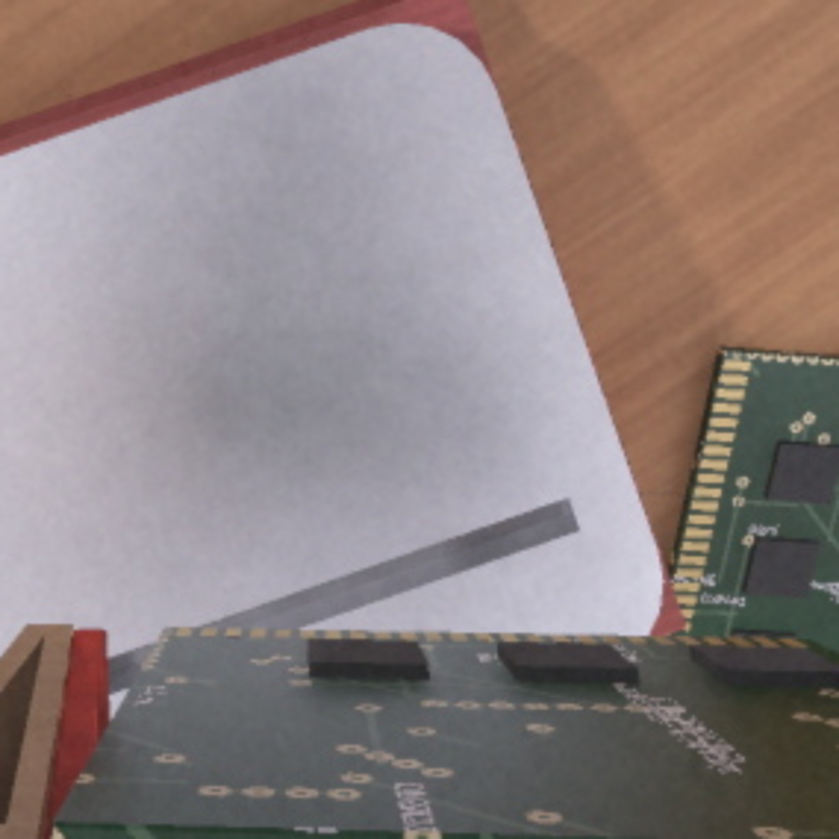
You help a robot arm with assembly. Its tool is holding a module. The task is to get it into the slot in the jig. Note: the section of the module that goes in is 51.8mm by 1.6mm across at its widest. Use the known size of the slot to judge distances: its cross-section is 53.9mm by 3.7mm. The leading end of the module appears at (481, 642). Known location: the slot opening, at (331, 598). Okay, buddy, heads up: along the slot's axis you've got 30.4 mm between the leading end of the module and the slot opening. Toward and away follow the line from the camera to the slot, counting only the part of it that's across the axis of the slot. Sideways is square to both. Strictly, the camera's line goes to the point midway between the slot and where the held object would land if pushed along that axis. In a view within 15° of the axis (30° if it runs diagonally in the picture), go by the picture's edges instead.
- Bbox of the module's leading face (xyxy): [172, 626, 801, 659]
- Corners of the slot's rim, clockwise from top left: (82, 667), (568, 497), (580, 530), (93, 700)
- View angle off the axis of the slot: 19.7 degrees
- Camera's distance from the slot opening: 14.6 cm
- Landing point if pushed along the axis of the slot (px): (421, 531)
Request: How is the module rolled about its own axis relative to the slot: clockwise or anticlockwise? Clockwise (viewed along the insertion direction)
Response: Clockwise
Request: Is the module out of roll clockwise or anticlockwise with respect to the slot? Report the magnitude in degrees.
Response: Clockwise, 19.1 degrees
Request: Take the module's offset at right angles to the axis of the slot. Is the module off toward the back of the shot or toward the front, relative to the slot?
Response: Toward the front
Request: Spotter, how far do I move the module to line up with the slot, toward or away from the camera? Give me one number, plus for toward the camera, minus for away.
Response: -3 mm
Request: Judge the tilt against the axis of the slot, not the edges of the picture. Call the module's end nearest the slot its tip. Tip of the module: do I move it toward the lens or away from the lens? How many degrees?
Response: Toward the lens, 11.5°
